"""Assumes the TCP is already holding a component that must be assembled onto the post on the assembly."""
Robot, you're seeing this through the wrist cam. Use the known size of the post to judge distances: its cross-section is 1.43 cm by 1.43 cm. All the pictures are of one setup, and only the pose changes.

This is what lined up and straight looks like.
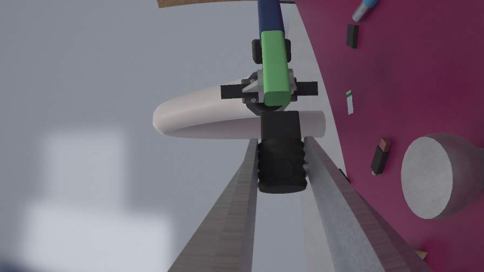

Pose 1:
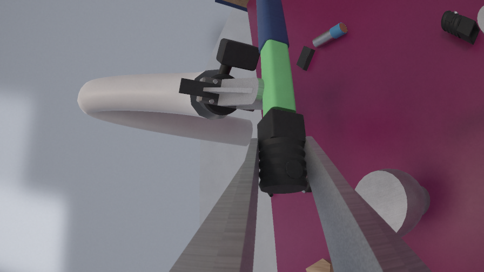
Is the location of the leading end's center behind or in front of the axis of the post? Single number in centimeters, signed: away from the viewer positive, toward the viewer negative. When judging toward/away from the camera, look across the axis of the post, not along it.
0.0
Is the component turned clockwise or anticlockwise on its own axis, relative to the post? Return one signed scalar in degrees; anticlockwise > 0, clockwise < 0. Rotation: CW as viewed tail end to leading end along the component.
0
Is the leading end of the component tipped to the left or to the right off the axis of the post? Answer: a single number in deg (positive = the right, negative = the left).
0
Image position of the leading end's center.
x=279, y=119
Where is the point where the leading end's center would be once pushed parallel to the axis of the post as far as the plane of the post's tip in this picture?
x=279, y=114
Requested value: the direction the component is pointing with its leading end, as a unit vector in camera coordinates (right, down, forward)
[0.01, -0.91, 0.42]

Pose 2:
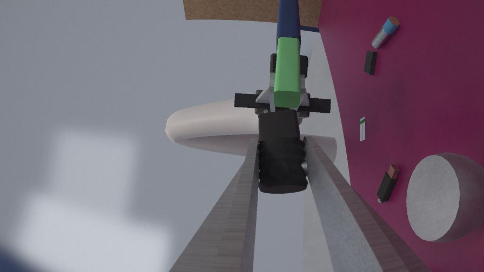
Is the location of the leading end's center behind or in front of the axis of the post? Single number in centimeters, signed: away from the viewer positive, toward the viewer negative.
0.0
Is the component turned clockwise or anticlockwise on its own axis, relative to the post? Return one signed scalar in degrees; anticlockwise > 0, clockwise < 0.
11
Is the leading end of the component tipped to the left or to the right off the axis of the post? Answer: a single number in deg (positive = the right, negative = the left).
-7
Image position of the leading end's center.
x=279, y=119
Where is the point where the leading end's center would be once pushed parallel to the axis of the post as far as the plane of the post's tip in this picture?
x=281, y=99
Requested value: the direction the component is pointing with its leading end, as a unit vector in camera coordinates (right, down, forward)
[0.01, -0.91, 0.41]

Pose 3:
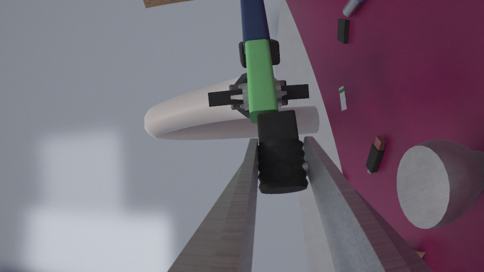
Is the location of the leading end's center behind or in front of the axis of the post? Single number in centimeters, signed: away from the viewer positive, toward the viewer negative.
0.2
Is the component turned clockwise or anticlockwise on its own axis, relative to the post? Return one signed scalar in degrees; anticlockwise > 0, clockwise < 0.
6
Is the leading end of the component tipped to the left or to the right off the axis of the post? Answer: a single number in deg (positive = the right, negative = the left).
0
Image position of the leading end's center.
x=277, y=119
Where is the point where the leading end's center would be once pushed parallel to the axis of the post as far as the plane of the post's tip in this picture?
x=276, y=117
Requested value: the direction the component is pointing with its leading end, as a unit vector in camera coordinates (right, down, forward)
[-0.04, -0.92, 0.39]
